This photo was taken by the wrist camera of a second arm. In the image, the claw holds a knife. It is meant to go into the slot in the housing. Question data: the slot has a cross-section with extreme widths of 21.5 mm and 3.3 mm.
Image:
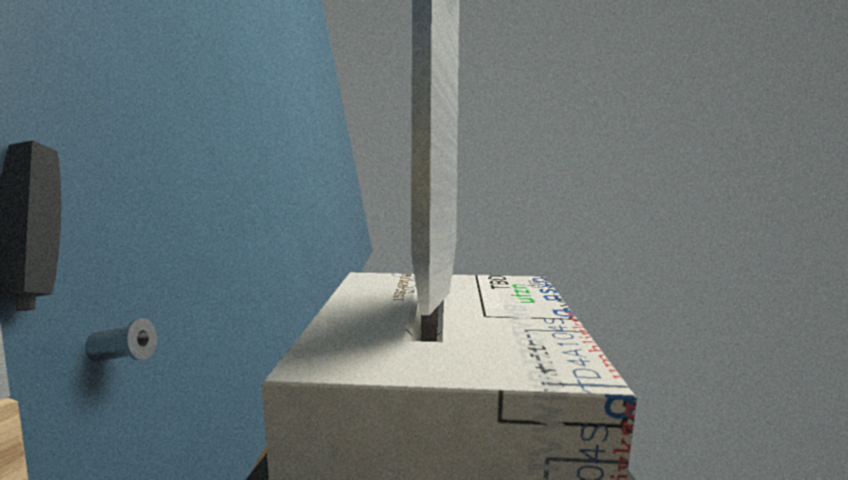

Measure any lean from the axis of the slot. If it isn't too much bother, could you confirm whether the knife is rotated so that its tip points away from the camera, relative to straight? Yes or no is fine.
No
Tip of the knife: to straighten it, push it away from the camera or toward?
Away
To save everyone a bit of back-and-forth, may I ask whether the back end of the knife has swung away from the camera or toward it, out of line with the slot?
Away
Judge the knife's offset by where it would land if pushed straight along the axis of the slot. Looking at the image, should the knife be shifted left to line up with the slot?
Yes
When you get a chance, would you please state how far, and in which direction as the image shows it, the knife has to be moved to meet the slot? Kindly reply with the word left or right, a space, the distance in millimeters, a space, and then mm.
left 1 mm
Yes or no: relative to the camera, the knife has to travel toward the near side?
No
